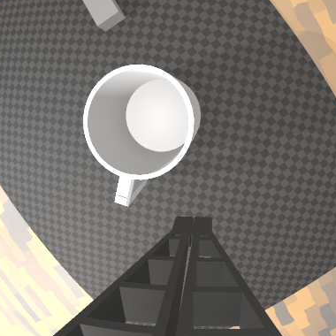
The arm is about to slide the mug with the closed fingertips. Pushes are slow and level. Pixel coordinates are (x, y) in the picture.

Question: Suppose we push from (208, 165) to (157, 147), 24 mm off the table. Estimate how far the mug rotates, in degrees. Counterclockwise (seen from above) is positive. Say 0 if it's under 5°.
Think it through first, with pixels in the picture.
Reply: In the picture, it goes mostly left.
The center of mass is at (150, 124). Projected to the push's height, it's at (155, 123).
The push's line passes below the center of mass.
Pushing left, below the center of mass, turns it clockwise.
Answer: -35
